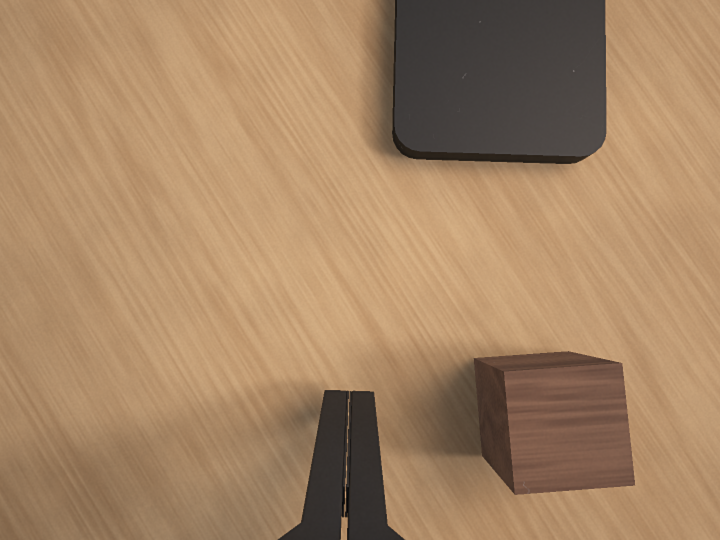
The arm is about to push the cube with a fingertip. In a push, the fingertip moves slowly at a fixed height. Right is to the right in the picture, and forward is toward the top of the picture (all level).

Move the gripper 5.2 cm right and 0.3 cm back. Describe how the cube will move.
It slides along with almost no turn.

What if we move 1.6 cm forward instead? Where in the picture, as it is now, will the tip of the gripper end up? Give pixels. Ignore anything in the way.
(348, 354)

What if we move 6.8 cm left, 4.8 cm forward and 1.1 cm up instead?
(127, 253)

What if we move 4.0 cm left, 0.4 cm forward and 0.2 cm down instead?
(226, 392)
